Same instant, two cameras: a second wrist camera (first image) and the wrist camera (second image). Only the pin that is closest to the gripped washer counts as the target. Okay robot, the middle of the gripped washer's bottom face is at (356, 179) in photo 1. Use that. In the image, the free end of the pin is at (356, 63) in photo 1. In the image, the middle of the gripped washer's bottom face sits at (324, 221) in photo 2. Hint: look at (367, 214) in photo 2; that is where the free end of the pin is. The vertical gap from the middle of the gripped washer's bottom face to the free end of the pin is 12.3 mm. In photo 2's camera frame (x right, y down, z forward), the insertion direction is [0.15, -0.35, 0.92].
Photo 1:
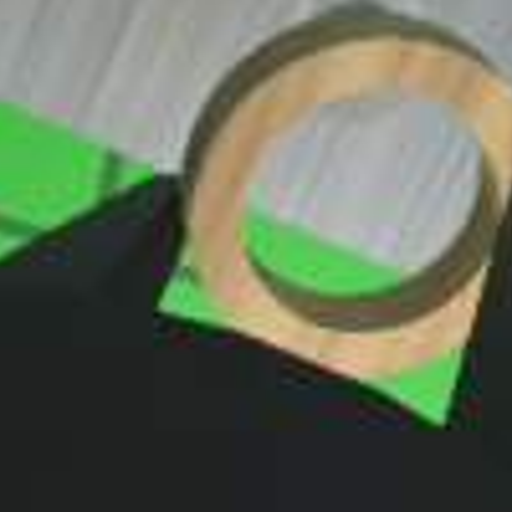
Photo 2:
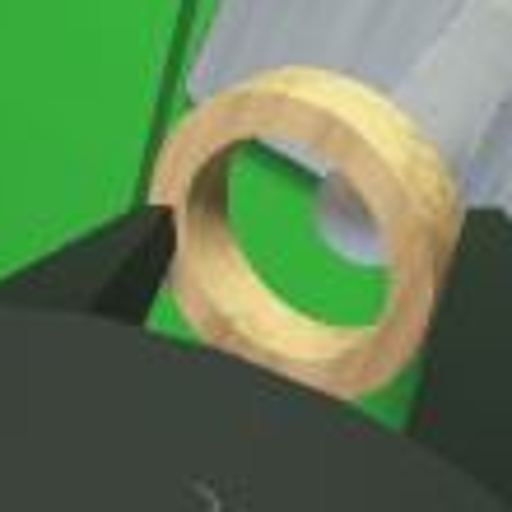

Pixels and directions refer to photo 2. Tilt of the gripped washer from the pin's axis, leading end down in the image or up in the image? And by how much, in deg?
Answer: Down, 1 degree
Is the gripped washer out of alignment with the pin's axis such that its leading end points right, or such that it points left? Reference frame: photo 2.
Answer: Right
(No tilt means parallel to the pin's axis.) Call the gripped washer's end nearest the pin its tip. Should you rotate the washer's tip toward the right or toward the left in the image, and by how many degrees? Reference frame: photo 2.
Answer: Toward the left, 13°
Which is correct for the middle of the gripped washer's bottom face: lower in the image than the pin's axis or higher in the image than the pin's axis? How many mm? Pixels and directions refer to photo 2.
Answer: Higher, 5 mm
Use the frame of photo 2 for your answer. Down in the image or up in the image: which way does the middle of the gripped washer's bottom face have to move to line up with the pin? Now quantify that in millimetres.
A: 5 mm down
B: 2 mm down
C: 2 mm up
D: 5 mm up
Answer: A
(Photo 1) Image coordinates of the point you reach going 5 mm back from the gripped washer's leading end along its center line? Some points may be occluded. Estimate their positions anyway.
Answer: (370, 206)
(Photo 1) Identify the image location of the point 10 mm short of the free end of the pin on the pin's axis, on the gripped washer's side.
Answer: (354, 110)
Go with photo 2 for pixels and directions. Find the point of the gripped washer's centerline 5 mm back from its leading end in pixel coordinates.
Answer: (292, 244)
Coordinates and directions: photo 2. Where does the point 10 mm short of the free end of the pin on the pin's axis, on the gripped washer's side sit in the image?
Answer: (334, 260)
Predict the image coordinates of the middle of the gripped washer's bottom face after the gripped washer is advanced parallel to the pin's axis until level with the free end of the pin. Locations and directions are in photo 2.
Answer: (366, 166)
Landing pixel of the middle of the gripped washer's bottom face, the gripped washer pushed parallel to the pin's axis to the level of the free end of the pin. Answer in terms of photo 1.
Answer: (358, 116)
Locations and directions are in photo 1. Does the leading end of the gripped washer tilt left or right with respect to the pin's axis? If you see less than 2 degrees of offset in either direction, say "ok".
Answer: Left
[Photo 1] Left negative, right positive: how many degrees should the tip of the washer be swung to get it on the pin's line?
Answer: 13°
